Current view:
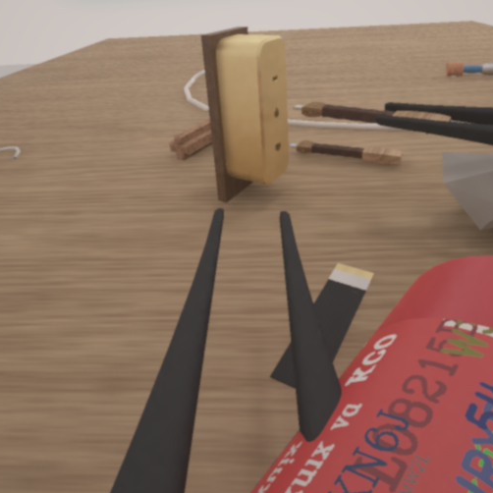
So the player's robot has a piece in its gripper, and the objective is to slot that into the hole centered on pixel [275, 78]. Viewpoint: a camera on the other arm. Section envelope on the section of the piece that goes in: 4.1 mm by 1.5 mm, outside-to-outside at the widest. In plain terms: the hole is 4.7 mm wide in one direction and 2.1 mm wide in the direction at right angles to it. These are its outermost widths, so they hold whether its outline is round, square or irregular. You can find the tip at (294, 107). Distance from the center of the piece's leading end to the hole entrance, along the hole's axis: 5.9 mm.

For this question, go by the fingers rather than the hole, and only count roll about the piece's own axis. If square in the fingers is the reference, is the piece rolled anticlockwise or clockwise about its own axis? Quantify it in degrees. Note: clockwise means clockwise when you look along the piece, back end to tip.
Hard to tell from this view: probably between 19 degrees clockwise and 34 degrees anticlockwise. A closer look or another angle would help.
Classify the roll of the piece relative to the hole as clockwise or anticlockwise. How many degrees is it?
Unclear from this view: somewhere between 23 degrees clockwise and 30 degrees anticlockwise. I'd look again from closer, or from another side.
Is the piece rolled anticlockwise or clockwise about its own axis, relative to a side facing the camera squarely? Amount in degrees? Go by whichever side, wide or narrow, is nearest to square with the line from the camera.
Hard to tell from this view: somewhere between 6 degrees clockwise and 47 degrees anticlockwise. A closer look or another angle would help.
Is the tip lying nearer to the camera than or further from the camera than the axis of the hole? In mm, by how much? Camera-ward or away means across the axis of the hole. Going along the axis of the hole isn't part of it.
10.9 mm further
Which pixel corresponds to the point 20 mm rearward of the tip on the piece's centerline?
(334, 111)
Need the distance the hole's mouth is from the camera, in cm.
19.2 cm
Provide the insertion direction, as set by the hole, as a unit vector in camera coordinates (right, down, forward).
[-0.86, -0.15, 0.49]
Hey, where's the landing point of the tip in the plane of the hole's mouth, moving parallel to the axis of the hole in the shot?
(283, 105)
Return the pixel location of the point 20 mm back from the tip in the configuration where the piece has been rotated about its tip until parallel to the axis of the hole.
(334, 111)
